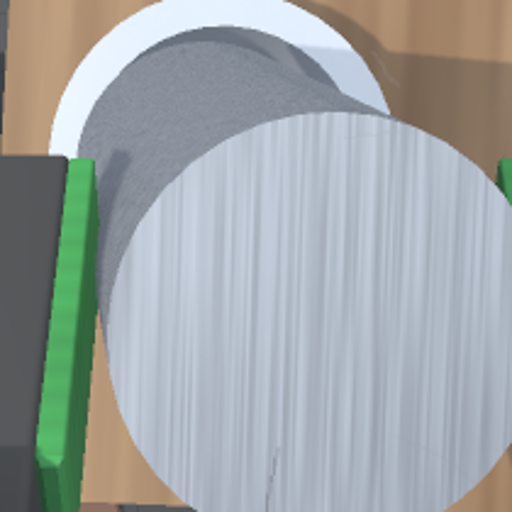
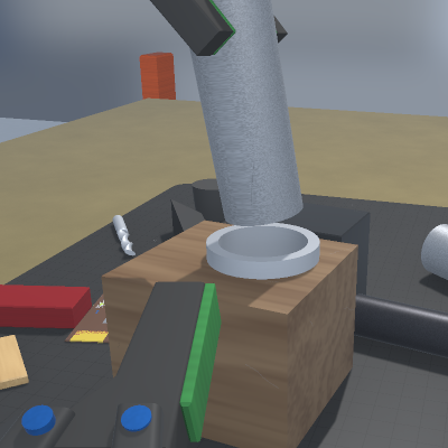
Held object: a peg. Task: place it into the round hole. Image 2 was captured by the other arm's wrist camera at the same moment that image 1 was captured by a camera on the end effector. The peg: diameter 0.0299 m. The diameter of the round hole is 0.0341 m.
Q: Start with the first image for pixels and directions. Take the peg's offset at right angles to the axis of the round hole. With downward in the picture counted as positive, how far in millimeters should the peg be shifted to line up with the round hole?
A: -0.8 mm
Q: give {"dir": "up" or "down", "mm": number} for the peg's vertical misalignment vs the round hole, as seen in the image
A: {"dir": "down", "mm": 0.8}
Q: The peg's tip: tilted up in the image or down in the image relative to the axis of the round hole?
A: up
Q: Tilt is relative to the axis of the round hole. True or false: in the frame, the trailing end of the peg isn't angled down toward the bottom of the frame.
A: False
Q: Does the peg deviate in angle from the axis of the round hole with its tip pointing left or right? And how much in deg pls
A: 4° left
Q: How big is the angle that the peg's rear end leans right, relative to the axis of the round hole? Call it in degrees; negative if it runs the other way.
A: 4
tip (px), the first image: (204, 169)
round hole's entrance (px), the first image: (223, 163)
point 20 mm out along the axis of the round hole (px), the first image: (231, 162)
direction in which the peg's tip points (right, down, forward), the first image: [-0.13, -0.11, 0.99]
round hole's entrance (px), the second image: (263, 240)
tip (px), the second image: (264, 211)
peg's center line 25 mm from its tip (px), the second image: (252, 146)
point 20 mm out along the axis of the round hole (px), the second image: (262, 189)
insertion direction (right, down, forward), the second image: [-0.03, 0.92, 0.39]
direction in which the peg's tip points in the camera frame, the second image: [0.13, 0.90, 0.41]
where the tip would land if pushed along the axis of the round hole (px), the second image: (264, 238)
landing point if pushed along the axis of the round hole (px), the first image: (202, 170)
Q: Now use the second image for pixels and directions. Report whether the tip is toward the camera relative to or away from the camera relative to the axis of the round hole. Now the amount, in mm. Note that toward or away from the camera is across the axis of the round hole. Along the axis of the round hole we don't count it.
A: 2.8 mm away
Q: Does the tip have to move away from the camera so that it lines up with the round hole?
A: no
